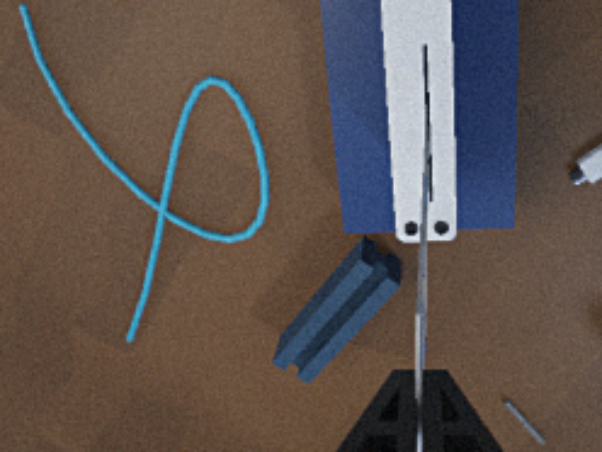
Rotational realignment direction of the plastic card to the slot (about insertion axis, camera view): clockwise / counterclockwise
counterclockwise
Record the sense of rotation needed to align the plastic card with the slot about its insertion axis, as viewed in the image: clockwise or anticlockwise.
anticlockwise
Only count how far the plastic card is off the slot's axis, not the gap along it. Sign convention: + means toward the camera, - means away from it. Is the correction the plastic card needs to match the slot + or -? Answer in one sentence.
The correction is +.
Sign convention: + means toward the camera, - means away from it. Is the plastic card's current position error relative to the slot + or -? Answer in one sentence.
The error is -.
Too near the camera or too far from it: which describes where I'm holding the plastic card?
Too far from it.
